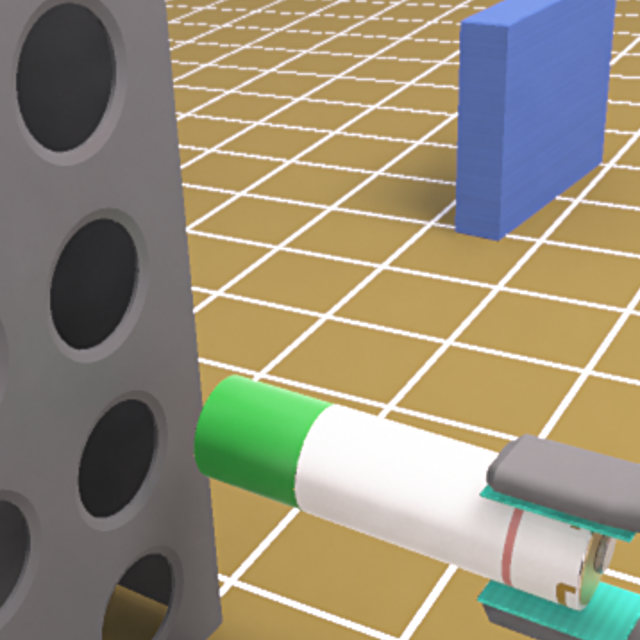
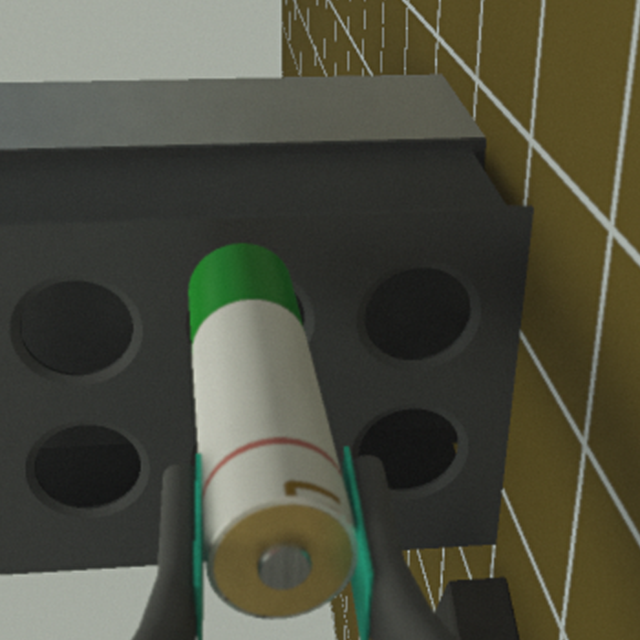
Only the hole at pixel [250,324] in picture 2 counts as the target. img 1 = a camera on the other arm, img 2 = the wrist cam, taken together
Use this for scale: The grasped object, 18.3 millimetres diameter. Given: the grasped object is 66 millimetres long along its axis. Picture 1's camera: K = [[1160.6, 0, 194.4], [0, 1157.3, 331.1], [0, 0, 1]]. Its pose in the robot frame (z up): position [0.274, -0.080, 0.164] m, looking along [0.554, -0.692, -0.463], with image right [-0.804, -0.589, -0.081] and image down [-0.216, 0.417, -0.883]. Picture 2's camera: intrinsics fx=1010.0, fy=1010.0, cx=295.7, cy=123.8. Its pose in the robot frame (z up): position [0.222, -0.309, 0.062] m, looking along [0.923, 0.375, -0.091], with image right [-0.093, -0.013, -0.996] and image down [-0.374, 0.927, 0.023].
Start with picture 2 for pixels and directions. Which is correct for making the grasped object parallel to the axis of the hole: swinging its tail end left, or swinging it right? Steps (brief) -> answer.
Tip at [240, 288]
50 mm back along its center line: [270, 476]
If it were straight, that would be at [256, 487]
The difference has a component of 15.0 px right
At about 7.61 px/mm, that's 15.0 / 7.61 = 2.0 mm
Its tail end leans asin(2.0 / 50) = 2° that way, so its tip points left
=> Left

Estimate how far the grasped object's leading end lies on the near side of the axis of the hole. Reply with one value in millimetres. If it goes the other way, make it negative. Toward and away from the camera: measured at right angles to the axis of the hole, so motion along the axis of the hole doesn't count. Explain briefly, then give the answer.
Picture 2: tip at [240, 288], hole at [250, 324]
Picture 1: tip at [222, 425], hole at [123, 460]
Let g be the gap along the axis, d the offset away from picture 2's camera, and s the offset to the right in picture 2
s ≈ -1.3 mm
In picture 2 it looks -6.3 mm out along the axis: 0.55 g + 0.84 d + 0.01 s = -6.3
In picture 1 it looks 14.0 mm out along the axis: 0.82 g - 0.4 d + 0.42 s = 14.0
Solving: g = 10.7 mm, d = -14.5 mm
=> 14.5

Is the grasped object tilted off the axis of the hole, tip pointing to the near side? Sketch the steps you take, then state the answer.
If it were straight, the grasped object would be seen about 31° from end-on
It's seen about 30° from end-on
Its tail end leans 31 - 30 = 1° to the near side, so its tip points to the far side
=> No

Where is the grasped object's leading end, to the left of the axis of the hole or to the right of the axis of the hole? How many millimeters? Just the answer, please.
Left, 1.3 mm
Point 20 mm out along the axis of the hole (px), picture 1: [219, 495]
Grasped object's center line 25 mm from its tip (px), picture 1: [351, 468]
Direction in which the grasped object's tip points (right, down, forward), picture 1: [-0.82, -0.24, 0.51]
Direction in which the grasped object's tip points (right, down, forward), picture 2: [-0.13, -0.34, 0.93]
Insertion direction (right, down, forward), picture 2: [-0.09, -0.37, 0.92]
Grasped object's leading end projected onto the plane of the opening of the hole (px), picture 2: [237, 258]
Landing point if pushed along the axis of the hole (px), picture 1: [173, 410]
